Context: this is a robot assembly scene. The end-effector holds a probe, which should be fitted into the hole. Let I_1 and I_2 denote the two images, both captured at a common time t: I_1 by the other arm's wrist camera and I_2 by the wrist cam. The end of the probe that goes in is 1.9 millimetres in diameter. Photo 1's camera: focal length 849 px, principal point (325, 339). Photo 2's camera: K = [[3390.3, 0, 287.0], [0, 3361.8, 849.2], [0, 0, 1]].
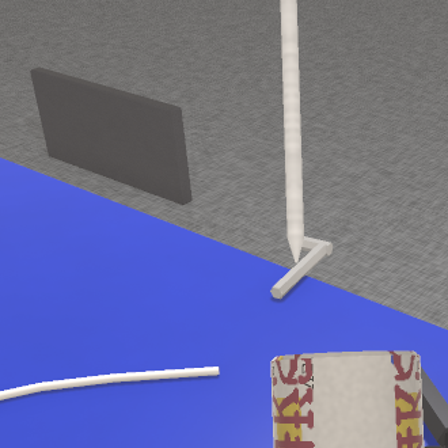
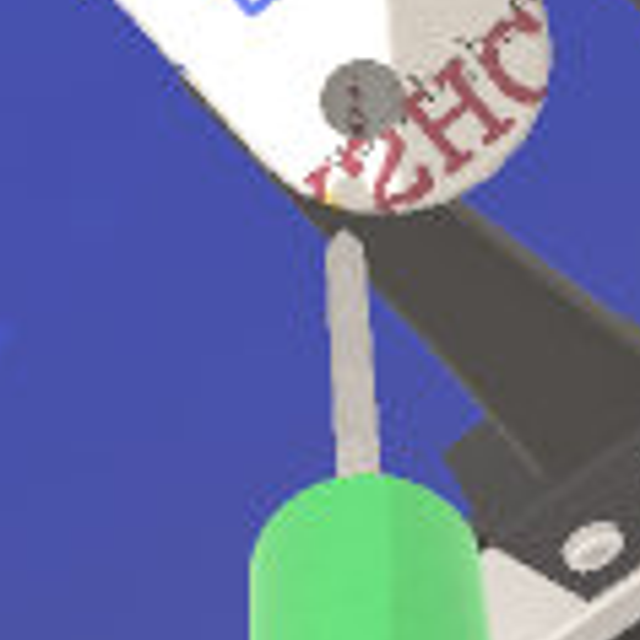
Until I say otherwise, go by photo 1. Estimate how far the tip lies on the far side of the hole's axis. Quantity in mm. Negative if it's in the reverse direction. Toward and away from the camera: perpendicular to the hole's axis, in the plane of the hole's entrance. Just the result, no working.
-1.4

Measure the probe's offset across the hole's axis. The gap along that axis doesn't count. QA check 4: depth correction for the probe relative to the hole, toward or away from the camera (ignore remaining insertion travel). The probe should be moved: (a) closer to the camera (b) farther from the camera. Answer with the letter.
b
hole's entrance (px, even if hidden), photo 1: (325, 355)
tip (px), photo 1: (296, 262)
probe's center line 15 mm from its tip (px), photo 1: (292, 133)
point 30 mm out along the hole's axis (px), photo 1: (316, 100)
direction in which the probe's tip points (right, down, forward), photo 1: [0.03, 1.00, -0.06]
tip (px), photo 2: (343, 232)
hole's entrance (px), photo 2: (362, 100)
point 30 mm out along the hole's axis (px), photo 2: (382, 336)
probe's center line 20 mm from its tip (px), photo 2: (354, 398)
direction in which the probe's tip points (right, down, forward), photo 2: [-0.01, -0.54, 0.84]
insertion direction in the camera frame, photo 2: [-0.01, -0.55, 0.84]
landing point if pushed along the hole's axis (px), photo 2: (338, 154)
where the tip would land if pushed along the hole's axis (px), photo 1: (299, 355)

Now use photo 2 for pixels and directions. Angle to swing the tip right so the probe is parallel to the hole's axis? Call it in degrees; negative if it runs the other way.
0

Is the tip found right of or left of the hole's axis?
left

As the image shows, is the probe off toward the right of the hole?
No
